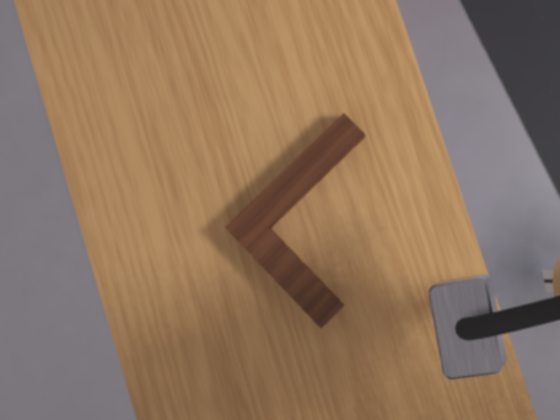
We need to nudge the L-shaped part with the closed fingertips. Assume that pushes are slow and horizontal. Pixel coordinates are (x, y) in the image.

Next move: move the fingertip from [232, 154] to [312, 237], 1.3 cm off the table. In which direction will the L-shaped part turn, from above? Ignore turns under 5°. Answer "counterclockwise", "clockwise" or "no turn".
no turn
